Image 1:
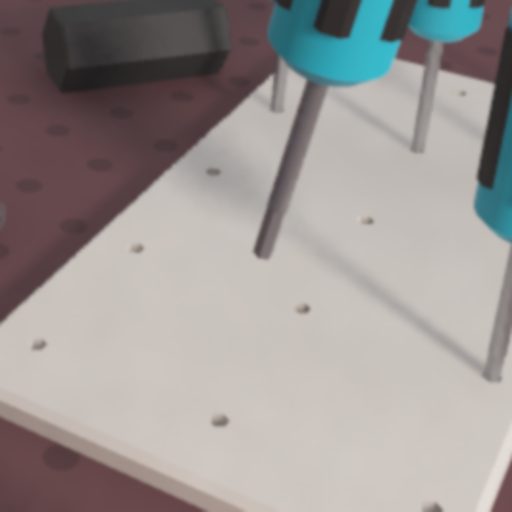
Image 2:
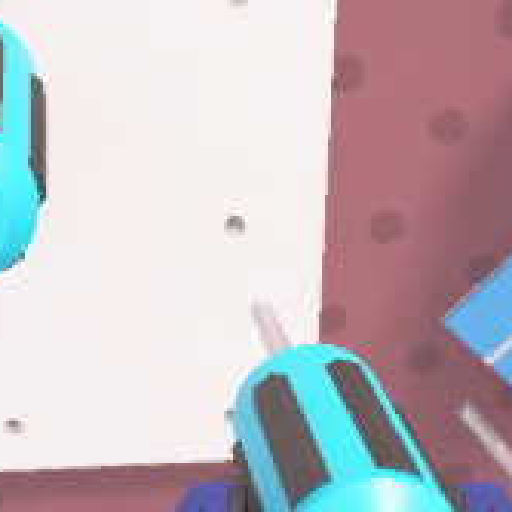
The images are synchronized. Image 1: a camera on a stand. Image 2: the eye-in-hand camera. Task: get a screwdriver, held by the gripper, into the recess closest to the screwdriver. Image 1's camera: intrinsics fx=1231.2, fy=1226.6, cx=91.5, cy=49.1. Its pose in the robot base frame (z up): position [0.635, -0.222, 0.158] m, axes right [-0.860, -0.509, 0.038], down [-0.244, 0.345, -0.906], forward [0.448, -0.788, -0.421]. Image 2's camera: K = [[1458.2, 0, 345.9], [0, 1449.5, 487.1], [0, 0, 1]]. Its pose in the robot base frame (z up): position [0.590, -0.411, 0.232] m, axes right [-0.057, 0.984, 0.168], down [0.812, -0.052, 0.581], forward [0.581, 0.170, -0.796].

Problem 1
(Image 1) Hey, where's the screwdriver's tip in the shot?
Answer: (262, 254)

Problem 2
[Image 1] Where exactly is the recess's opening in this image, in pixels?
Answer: (218, 420)

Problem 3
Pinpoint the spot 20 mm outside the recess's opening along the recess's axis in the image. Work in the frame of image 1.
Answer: (228, 330)

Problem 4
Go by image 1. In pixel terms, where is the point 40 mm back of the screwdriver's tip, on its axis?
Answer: (327, 51)

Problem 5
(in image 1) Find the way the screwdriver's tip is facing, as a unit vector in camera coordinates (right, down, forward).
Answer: [-0.18, 0.84, 0.51]

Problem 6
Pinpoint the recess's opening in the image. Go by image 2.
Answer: (234, 226)

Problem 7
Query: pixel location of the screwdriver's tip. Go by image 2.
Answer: (261, 309)

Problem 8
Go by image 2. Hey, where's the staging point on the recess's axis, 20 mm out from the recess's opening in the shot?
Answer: (248, 281)

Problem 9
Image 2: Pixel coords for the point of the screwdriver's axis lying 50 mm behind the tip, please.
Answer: (321, 446)

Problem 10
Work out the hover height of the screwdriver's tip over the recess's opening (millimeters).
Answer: 37 mm

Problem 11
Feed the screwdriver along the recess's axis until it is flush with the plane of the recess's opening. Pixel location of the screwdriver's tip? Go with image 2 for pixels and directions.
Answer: (234, 201)

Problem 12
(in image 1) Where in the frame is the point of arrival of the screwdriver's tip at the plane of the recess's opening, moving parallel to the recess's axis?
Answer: (241, 429)

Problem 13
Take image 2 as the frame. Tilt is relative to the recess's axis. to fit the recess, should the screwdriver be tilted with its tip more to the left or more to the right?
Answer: right

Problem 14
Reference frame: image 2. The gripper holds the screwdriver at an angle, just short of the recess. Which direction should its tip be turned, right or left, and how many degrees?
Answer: Right, 3 degrees

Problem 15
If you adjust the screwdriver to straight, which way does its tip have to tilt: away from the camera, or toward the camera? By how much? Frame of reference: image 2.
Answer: Toward the camera, 9 degrees

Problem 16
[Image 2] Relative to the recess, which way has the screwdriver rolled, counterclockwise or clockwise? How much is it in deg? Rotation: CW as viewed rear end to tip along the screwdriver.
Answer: Hard to tell from this view: probably between 10 deg clockwise and 24 deg counterclockwise. I'd look again from closer, or from another side.

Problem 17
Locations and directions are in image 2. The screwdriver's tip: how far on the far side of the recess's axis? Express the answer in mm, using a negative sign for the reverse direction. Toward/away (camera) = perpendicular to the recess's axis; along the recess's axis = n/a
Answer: -4

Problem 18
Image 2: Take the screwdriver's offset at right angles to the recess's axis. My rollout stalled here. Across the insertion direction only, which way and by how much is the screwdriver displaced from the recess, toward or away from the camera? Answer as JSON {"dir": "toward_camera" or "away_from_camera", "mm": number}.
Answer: {"dir": "toward_camera", "mm": 4}

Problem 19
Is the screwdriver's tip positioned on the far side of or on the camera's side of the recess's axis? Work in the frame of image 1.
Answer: Camera's side
